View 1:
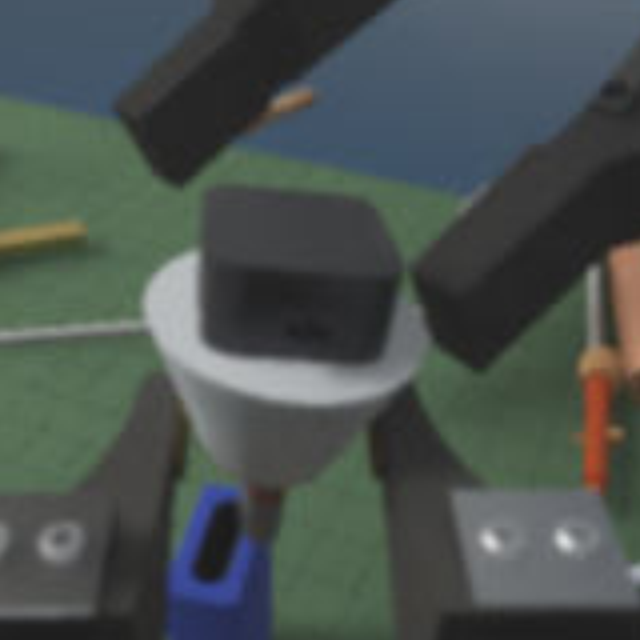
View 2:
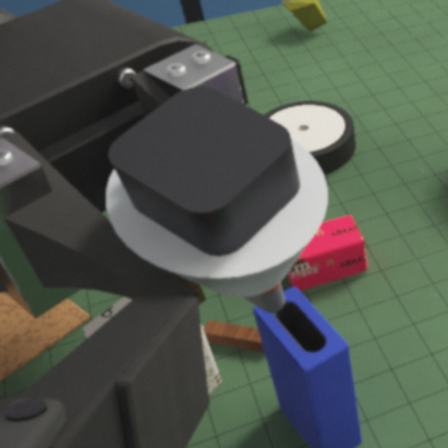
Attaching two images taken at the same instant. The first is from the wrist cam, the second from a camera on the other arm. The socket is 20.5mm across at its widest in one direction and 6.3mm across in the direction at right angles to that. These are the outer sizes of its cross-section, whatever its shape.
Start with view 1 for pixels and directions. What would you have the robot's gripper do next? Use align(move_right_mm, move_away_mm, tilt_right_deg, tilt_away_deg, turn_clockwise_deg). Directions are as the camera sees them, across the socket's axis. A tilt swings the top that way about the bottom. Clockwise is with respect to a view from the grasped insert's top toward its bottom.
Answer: align(-6.8, 6.8, -7, -6, 17)
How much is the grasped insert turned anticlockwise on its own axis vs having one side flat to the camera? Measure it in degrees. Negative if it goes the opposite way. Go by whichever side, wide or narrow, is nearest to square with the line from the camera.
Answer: 10
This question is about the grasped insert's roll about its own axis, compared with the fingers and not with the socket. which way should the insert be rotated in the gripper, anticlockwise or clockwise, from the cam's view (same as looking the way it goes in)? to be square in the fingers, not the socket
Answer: clockwise
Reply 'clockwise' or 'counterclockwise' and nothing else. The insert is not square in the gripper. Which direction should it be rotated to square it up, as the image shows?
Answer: clockwise
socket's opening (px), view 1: (220, 539)
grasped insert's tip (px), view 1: (257, 506)
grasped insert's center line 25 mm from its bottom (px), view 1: (275, 383)
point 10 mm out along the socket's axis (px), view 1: (218, 502)
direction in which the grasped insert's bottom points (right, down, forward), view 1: [-0.13, 0.83, 0.54]
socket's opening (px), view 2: (299, 326)
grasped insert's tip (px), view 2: (252, 290)
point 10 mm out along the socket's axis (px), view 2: (293, 301)
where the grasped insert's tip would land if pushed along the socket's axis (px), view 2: (263, 330)
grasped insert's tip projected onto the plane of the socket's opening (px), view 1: (258, 566)
